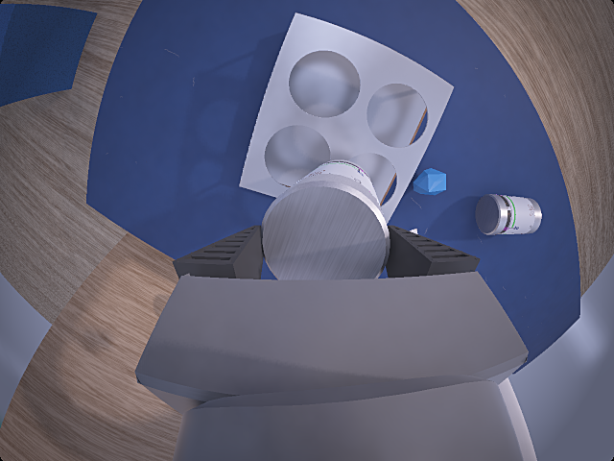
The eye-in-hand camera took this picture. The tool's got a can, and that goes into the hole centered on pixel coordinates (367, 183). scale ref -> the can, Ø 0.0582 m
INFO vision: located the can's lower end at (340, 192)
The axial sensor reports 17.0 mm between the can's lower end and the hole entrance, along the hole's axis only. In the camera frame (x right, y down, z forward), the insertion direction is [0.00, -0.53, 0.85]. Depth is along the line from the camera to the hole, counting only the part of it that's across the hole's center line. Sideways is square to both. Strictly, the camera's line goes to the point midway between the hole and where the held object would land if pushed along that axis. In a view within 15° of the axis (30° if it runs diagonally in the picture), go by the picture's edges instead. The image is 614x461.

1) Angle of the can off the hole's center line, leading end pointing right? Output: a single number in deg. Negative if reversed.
5

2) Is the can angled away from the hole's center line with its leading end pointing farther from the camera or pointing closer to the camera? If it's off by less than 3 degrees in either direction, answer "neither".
Farther

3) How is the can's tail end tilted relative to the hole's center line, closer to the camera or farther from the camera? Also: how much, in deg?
14 degrees closer

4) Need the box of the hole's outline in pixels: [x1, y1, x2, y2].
[336, 152, 397, 211]

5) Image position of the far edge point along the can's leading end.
(352, 219)

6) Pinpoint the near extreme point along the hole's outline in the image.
(355, 156)

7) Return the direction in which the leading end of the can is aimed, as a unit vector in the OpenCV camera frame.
[0.20, -0.36, 0.91]

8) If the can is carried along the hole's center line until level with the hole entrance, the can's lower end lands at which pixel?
(337, 185)
